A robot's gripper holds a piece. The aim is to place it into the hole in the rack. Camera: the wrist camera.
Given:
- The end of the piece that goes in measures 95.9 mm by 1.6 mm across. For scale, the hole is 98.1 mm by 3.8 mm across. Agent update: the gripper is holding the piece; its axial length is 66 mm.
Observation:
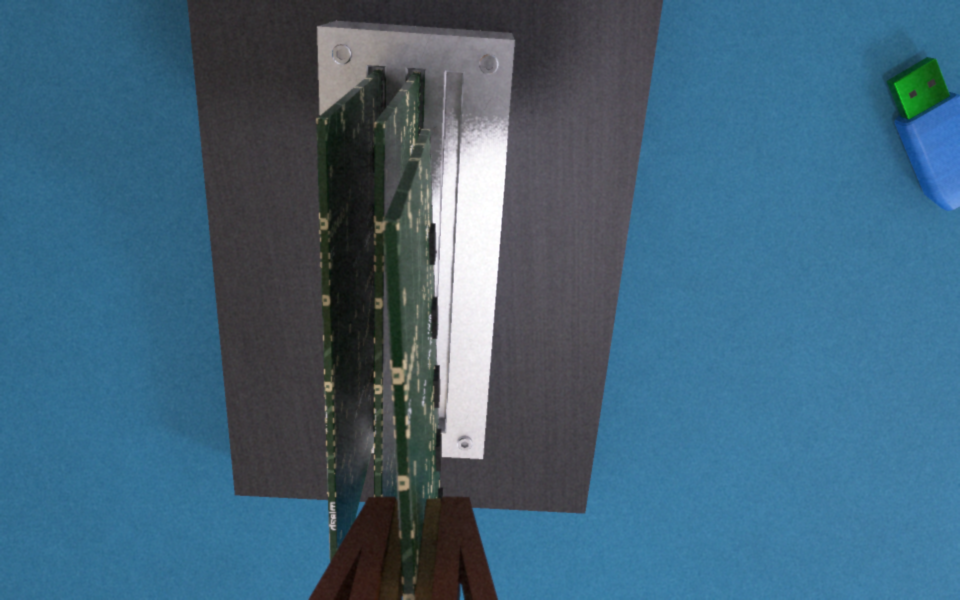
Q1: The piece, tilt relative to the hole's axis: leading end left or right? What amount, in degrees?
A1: 1° left
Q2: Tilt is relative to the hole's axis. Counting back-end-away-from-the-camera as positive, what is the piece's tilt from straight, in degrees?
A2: -3 degrees
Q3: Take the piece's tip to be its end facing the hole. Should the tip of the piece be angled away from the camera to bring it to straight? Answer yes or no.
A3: no
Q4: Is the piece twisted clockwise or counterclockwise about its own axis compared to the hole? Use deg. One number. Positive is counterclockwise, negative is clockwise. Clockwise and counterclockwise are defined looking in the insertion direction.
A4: 4
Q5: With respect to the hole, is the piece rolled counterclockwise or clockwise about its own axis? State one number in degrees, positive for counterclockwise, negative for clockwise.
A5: 4
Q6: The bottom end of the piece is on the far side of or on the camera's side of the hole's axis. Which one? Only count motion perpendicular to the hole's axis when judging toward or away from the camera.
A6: Far side
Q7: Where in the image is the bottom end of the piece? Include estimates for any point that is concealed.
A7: (433, 364)
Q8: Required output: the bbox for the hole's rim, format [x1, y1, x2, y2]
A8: [431, 74, 462, 430]
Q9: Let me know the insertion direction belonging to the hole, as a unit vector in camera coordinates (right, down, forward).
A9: [0.00, -0.41, 0.91]
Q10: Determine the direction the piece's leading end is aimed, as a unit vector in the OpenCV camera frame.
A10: [-0.03, -0.36, 0.93]
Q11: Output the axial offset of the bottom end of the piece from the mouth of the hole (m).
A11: 0.0409
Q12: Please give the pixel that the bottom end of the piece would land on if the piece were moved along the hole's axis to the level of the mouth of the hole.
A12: (444, 287)
